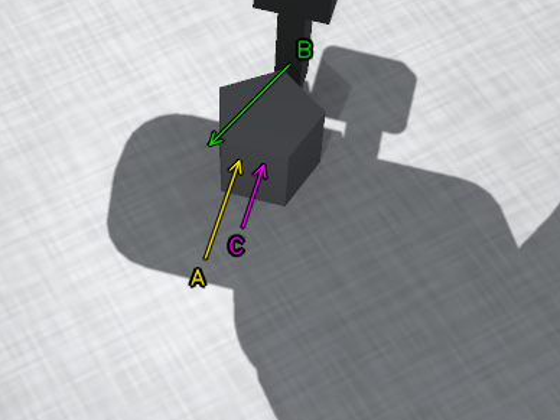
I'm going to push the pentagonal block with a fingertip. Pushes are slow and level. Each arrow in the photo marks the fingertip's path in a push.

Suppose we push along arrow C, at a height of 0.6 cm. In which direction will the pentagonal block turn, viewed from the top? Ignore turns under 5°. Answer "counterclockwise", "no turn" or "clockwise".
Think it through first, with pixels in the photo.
The push goes from (242, 226) to (263, 165).
In the photo, it goes mostly up.
The center of mass is at (266, 138). Projected to the push's height, it's at (265, 155).
The push's line passes through the center of mass.
Pushing up, through the center of mass, slides it with almost no turn.
Answer: no turn
